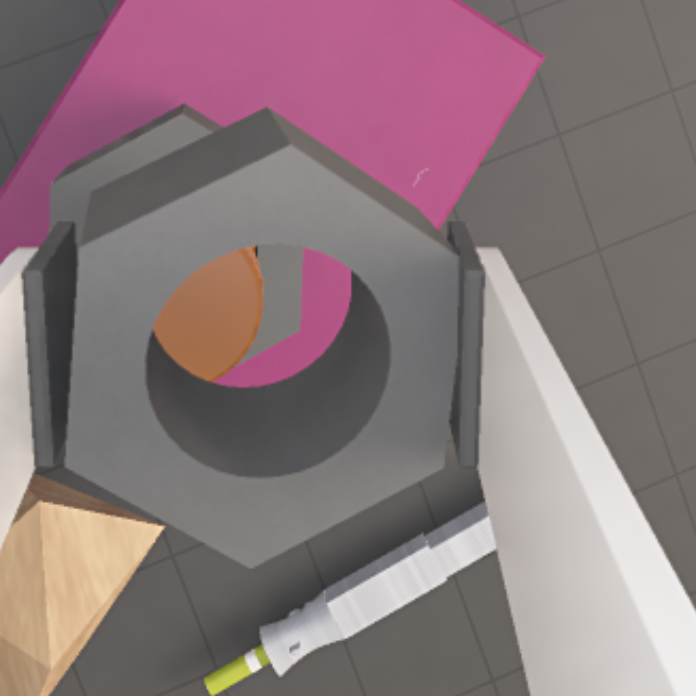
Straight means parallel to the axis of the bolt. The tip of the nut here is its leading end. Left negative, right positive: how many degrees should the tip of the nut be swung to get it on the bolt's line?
3°
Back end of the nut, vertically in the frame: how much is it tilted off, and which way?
6°, down
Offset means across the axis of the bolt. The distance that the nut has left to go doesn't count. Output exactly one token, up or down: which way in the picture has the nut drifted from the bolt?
up
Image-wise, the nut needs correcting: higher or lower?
Lower
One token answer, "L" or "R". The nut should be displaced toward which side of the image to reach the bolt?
L
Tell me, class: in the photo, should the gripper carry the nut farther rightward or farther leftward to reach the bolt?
It should carry it farther leftward.
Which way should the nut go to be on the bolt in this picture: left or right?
left
